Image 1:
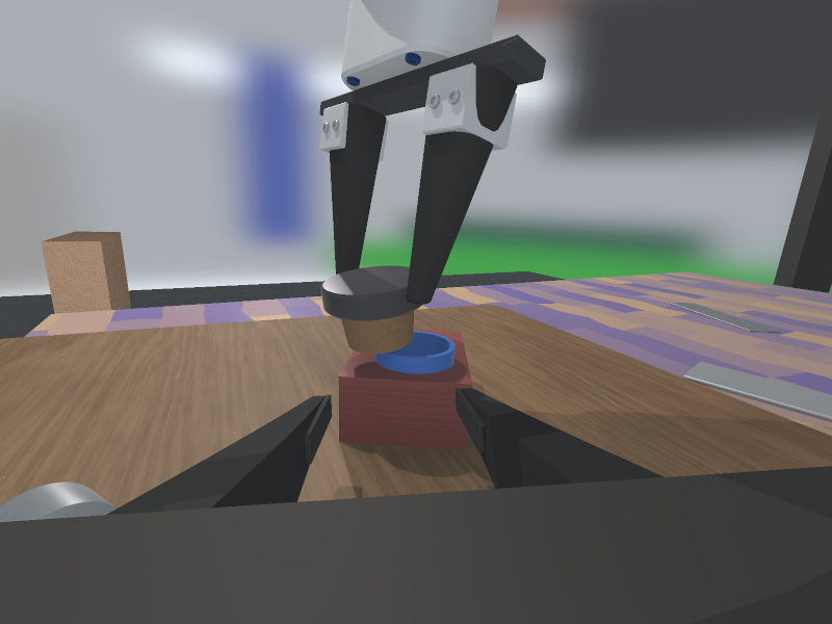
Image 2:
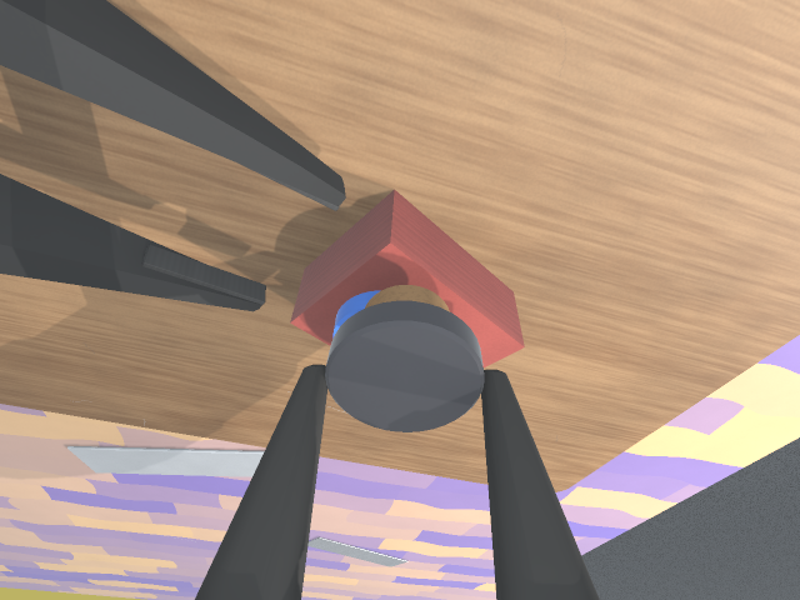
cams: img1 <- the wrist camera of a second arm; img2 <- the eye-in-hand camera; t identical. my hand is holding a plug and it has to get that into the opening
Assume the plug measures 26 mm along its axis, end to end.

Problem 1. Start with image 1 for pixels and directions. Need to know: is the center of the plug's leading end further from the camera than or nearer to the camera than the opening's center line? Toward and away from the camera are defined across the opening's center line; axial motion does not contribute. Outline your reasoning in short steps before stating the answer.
Image 1: leading end at (380, 339), opening at (415, 343)
Image 2: leading end at (406, 321), opening at (384, 341)
Let g be the gap along the axis, d the offset away from image 1's camera, and s the offset to the right in image 1
s ≈ -14.2 mm
In image 1 it looks 1.0 mm out along the axis: 0.94 g + 0.33 d + 0.01 s = 1.0
In image 2 it looks 6.2 mm across the axis (right is positive): 0.81 d - 0.59 s = 6.2
Solving: g = 2.2 mm, d = -2.7 mm
So: nearer
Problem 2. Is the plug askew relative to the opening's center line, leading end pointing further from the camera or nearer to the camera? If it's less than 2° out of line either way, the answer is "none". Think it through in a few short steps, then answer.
If it were straight, the plug would be seen about 71° from end-on
It's seen about 66° from end-on
Its tail end leans 71 - 66 = 5° nearer to the camera, so its leading end points further from the camera
So: further
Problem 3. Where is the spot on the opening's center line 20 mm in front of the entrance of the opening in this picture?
(417, 296)
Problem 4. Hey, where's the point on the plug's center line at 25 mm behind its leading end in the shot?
(373, 280)
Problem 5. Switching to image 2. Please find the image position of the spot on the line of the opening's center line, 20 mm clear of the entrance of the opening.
(380, 394)
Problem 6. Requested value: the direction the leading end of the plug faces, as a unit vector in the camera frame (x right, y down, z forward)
[0.04, -0.60, 0.80]
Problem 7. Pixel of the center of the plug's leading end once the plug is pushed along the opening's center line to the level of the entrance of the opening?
(406, 315)
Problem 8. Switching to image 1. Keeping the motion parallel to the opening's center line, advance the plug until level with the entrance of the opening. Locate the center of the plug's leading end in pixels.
(380, 344)
